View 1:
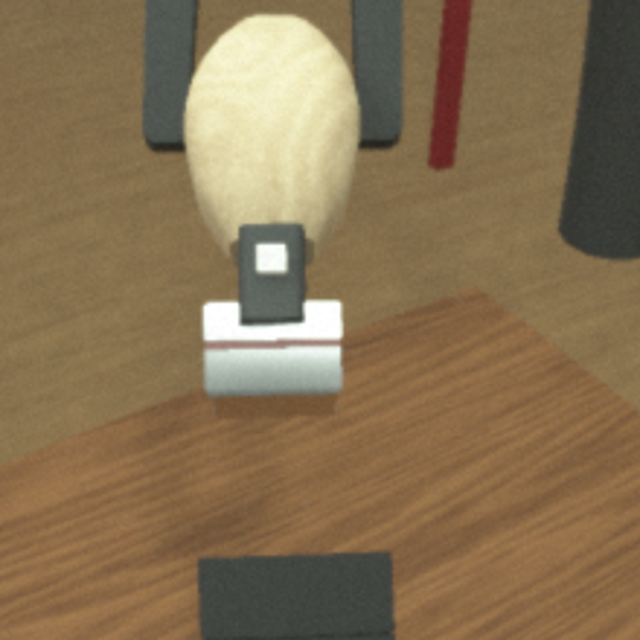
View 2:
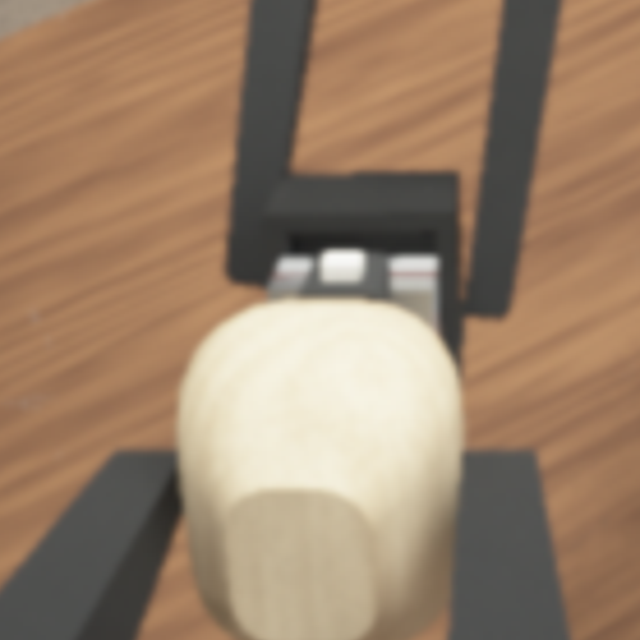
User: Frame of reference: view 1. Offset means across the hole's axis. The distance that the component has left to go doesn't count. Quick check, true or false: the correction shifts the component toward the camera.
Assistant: False

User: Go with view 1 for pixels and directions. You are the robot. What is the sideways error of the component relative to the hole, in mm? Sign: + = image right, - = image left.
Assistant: -2 mm
